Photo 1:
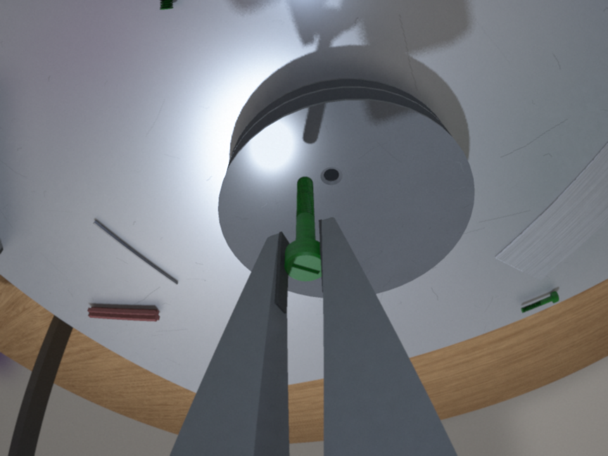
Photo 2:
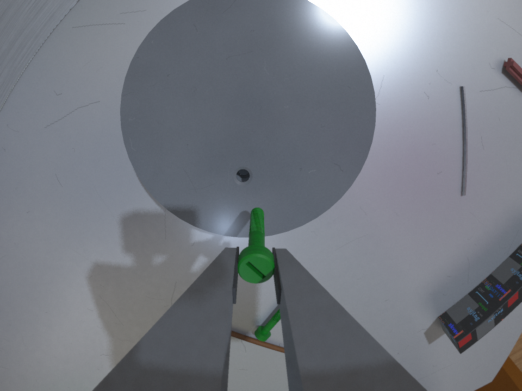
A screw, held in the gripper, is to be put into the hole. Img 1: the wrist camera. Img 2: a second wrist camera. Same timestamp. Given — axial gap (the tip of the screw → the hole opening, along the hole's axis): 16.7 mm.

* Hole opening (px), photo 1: x=331, y=176
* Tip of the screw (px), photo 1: x=305, y=182
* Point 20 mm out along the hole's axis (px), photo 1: x=335, y=207
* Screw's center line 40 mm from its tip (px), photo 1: x=305, y=263
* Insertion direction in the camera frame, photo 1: [0.00, -0.70, 0.72]
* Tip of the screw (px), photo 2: x=257, y=213
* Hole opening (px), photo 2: x=242, y=176
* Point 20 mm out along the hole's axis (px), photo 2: x=241, y=187
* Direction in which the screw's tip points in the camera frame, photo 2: [0.00, -0.36, 0.93]
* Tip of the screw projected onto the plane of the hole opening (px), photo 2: x=256, y=200
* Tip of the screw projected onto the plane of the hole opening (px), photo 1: x=304, y=158
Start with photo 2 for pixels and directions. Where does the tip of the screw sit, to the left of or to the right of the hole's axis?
Right
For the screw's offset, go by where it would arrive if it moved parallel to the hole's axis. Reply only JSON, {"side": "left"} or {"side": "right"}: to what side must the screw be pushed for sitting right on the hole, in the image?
{"side": "left"}
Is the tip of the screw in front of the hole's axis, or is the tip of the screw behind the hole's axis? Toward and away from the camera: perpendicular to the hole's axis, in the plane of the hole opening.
Behind
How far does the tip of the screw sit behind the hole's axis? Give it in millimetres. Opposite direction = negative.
12.3
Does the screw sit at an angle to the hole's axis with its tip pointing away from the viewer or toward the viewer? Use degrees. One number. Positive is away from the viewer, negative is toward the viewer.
-3.3
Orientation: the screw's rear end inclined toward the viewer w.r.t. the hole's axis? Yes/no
No
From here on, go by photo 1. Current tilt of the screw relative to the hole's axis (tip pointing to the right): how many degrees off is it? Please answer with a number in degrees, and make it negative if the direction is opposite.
-0.4
